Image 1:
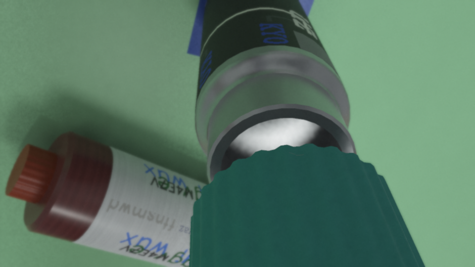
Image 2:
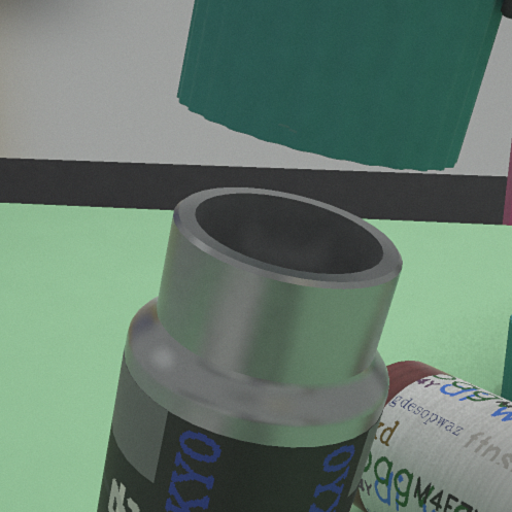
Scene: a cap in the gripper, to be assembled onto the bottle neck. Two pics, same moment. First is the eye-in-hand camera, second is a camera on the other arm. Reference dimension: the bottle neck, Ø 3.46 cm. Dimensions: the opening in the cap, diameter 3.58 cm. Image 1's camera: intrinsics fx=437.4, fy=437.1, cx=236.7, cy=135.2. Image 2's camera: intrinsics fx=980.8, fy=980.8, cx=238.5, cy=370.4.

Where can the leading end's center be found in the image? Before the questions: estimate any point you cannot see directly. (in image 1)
(290, 220)

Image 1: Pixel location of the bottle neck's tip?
(282, 171)

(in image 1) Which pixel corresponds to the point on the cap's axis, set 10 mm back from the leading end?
(299, 263)

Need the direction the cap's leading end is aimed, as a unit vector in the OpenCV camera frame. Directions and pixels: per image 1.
[-0.06, -0.62, 0.78]

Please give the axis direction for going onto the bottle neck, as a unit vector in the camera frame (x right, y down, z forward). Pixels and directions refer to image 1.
[-0.04, -0.55, 0.84]

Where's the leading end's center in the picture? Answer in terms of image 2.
(317, 126)

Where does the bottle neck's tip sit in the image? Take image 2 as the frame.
(289, 230)

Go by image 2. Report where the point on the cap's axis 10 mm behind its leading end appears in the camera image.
(335, 53)

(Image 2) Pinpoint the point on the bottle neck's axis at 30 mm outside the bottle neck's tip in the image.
(341, 22)

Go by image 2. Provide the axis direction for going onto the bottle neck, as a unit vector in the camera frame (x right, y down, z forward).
[-0.20, 0.85, 0.49]

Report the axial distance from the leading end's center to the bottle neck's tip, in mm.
16

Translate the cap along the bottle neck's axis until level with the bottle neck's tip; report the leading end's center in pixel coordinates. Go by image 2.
(291, 230)

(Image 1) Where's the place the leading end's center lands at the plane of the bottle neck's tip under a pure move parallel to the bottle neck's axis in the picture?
(281, 172)

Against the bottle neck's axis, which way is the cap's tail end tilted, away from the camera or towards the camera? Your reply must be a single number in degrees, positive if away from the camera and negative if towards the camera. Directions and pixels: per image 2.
5

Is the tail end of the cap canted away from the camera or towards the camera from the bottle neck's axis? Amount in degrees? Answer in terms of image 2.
5° away

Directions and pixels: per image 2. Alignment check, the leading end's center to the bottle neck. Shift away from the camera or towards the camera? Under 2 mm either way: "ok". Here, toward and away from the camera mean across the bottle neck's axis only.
ok

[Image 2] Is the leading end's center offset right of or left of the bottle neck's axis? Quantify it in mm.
0 mm

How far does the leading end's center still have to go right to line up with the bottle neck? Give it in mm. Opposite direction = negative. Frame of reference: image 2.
0
